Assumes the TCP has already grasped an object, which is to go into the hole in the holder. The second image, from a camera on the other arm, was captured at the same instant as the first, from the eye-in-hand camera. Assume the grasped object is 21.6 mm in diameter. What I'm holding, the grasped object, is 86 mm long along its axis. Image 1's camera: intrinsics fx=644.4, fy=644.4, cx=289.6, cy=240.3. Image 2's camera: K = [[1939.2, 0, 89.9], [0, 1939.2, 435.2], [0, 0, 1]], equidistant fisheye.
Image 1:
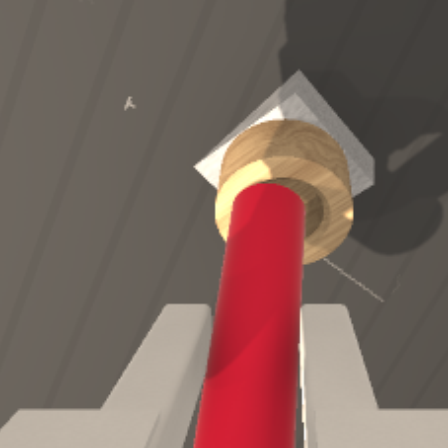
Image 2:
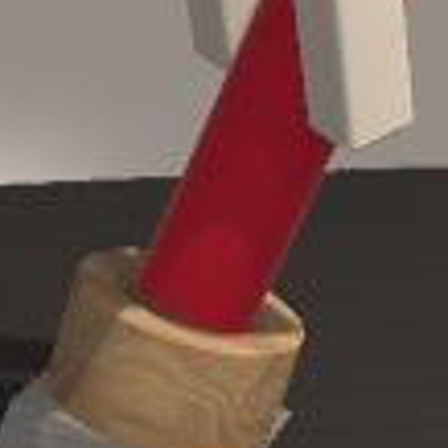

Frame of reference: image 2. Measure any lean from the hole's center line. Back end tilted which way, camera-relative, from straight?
Away from the camera.

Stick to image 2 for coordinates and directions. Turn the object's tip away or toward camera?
away

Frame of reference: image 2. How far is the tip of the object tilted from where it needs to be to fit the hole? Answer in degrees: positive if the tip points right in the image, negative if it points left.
-7°

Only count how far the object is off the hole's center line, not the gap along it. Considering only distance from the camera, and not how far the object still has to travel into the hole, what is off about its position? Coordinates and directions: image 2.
It is too close to the camera
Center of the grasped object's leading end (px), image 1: (268, 210)
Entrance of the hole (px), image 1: (284, 216)
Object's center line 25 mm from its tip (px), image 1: (262, 275)
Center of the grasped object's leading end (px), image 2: (194, 302)
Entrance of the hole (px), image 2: (192, 298)
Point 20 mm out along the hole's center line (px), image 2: (224, 194)
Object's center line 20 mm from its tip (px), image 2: (240, 200)
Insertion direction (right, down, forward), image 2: [-0.26, 0.87, 0.42]
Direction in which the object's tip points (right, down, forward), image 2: [-0.38, 0.84, 0.39]
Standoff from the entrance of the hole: 1.5 mm
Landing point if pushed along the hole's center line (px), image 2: (191, 309)
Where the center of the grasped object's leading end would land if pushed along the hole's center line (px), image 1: (268, 207)
